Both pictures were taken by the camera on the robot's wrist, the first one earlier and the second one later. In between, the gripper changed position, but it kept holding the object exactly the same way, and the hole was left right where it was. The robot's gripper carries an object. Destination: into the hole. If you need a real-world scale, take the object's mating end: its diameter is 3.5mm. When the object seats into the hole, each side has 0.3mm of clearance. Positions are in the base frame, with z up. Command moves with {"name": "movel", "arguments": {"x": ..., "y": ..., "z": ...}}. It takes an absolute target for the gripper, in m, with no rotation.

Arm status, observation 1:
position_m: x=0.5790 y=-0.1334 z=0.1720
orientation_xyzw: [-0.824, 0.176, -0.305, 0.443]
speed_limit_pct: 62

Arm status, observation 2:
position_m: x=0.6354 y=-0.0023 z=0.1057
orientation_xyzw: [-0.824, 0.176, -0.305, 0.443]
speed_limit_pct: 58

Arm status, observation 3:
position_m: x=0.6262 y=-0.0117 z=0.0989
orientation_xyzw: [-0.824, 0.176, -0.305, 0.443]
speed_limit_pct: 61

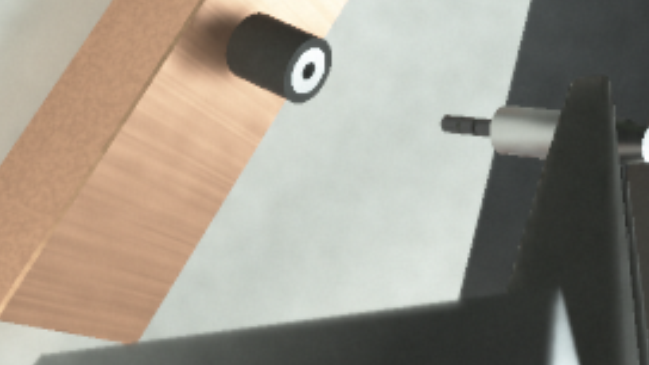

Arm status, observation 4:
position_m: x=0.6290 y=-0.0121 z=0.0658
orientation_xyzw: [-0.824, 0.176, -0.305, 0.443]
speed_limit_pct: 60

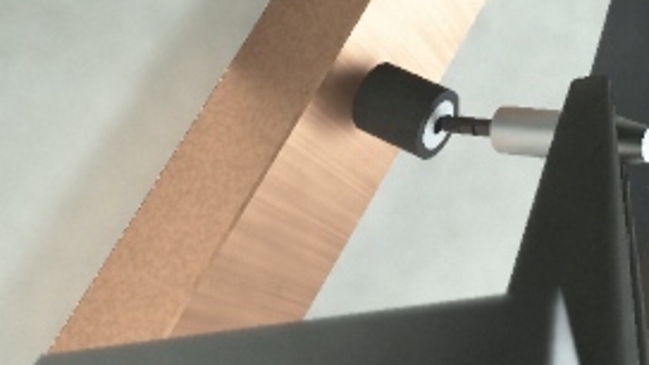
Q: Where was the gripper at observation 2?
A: x=0.6354 y=-0.0023 z=0.1057
